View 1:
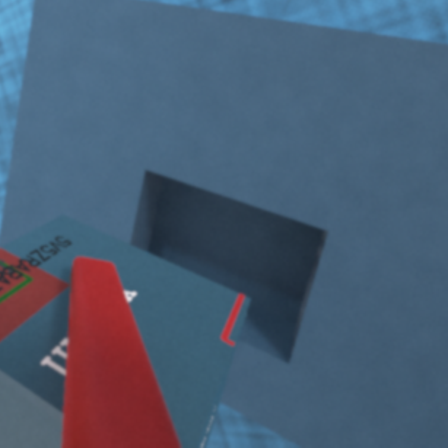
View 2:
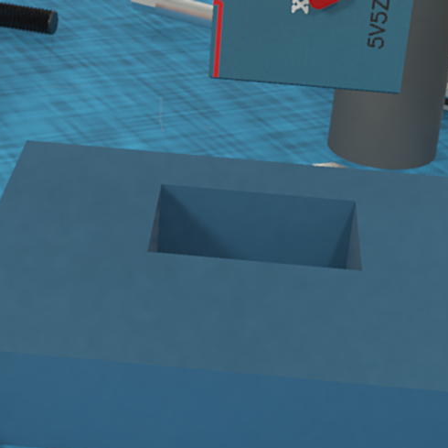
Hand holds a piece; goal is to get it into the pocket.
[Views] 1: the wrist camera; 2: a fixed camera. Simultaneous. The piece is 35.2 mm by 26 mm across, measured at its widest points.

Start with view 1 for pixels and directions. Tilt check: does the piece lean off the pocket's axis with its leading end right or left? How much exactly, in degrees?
left, 1°

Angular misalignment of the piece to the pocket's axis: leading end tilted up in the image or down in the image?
down

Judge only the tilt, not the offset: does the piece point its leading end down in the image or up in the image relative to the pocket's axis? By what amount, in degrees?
down, 2°

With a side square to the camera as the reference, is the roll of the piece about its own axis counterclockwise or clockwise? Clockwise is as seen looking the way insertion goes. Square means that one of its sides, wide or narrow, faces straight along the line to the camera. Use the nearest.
counterclockwise

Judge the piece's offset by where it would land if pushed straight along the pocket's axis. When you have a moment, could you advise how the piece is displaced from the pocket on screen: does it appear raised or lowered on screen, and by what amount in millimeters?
Raised, 2.4 mm

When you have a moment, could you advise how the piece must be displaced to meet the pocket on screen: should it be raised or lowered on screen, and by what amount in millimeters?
Lowered, 2.4 mm

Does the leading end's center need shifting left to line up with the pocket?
no

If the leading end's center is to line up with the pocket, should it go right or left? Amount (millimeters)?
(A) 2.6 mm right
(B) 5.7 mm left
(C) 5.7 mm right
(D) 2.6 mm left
C

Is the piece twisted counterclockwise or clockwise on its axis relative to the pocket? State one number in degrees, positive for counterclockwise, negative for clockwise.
-1
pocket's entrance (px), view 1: (212, 260)
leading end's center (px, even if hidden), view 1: (131, 316)
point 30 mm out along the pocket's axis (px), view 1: (172, 322)
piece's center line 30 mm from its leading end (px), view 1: (39, 427)
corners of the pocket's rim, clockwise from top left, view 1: (145, 169), (328, 231), (289, 363), (121, 283)
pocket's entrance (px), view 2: (256, 225)
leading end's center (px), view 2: (304, 62)
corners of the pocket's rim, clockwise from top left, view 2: (161, 184), (355, 201), (362, 270), (147, 251)
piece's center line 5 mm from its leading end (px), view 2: (307, 36)
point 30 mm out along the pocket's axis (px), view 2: (270, 85)
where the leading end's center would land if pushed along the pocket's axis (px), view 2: (285, 230)
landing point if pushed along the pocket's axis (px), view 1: (189, 246)

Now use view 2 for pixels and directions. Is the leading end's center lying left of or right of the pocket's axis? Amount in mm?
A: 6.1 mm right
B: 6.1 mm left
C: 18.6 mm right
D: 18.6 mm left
A

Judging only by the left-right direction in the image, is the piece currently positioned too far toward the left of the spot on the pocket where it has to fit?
No
